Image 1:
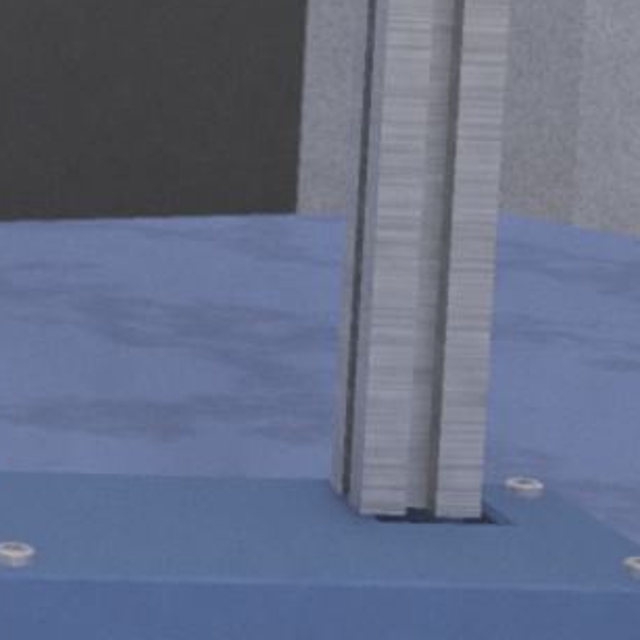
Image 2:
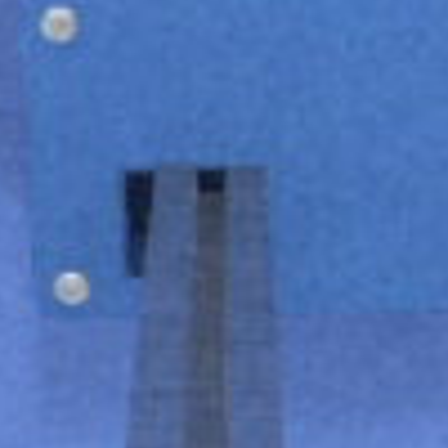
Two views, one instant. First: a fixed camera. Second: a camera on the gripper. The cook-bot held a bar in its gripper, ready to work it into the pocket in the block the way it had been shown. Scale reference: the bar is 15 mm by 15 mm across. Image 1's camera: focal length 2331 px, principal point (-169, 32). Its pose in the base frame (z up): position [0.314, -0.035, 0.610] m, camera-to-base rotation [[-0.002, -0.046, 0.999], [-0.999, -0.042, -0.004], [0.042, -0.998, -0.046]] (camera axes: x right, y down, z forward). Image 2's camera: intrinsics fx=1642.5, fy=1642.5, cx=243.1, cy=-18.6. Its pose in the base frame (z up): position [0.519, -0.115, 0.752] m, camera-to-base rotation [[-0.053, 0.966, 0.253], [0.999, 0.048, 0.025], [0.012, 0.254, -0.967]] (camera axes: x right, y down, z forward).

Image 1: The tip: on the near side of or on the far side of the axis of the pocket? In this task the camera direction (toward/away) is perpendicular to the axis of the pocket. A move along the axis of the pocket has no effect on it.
near side
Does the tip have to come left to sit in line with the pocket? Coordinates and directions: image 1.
no
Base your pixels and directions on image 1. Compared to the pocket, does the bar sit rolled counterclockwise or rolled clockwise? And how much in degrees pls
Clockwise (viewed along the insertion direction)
2 degrees clockwise
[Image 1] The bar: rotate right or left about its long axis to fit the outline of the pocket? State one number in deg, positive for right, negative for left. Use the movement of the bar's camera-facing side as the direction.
2
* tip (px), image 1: (403, 500)
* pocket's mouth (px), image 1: (426, 506)
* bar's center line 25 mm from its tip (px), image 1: (414, 307)
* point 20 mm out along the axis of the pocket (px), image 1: (434, 352)
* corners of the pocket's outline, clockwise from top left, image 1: (347, 489), (465, 492), (509, 523), (385, 520)
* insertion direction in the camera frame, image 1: [-0.04, 1.00, 0.05]
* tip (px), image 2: (210, 215)
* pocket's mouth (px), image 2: (183, 226)
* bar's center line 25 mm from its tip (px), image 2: (208, 293)
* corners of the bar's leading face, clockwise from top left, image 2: (156, 163), (265, 165), (263, 265), (155, 264)
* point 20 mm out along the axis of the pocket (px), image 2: (179, 288)
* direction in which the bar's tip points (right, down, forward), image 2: [-0.01, -0.25, 0.97]
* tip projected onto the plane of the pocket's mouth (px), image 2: (210, 212)
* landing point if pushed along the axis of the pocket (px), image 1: (402, 509)
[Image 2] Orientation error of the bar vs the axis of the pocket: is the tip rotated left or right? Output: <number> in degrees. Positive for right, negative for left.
0
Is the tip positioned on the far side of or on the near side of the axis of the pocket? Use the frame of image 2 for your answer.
near side
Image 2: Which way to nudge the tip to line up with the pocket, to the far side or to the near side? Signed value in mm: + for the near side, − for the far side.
-2
